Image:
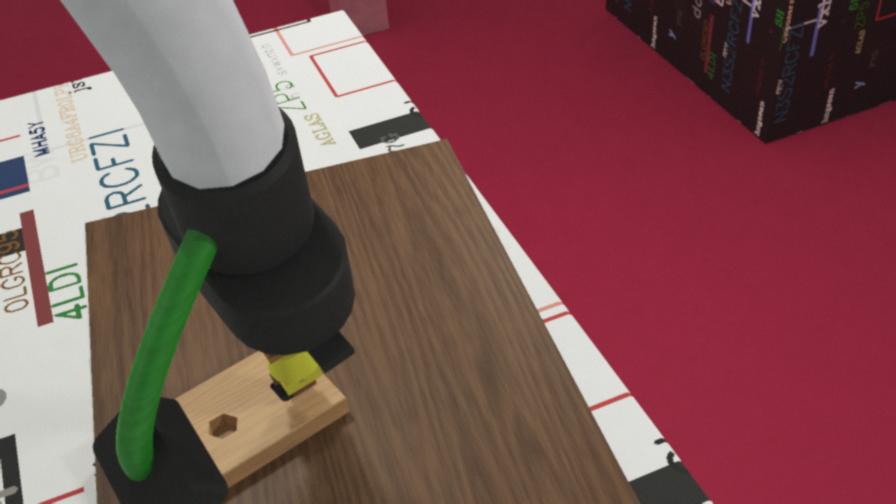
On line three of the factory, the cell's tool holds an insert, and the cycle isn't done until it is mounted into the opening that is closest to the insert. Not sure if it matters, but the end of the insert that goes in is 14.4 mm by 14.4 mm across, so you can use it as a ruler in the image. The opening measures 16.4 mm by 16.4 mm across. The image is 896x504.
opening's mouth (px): [289, 386]
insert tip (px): [299, 381]

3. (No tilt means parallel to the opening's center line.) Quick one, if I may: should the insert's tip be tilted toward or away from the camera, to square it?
Toward

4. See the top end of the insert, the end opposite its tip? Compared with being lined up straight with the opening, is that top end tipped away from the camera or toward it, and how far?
Toward the camera, 12.7 degrees.
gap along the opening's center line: 9.0 mm

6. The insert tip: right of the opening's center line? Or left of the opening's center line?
right

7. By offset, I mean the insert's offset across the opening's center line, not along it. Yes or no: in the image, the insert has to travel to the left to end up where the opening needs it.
Yes

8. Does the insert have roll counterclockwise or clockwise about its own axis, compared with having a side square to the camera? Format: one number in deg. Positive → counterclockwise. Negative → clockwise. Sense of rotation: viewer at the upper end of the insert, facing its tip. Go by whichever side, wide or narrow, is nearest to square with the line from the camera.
14.6
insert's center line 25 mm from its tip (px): [292, 359]

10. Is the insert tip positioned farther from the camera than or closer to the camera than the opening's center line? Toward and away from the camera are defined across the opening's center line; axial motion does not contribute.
closer

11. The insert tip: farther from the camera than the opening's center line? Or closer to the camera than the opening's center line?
closer
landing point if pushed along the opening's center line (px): [302, 392]
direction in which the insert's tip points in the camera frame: [0.03, 0.58, 0.81]
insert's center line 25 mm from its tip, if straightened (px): [292, 350]
